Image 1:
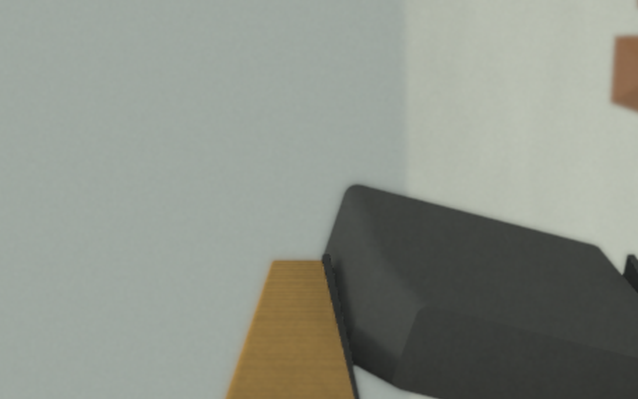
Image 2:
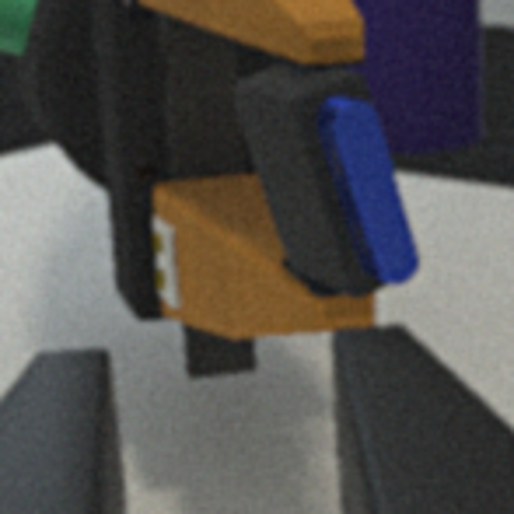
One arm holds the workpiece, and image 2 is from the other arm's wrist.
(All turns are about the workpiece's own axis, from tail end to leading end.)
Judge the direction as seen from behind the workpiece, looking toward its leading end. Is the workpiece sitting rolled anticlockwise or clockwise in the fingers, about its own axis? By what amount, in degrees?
Clockwise, 15°

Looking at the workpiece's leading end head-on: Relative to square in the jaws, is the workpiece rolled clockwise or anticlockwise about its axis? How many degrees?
Anticlockwise, 15°

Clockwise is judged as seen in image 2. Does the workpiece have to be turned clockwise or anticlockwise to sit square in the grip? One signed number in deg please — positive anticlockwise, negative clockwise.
-15
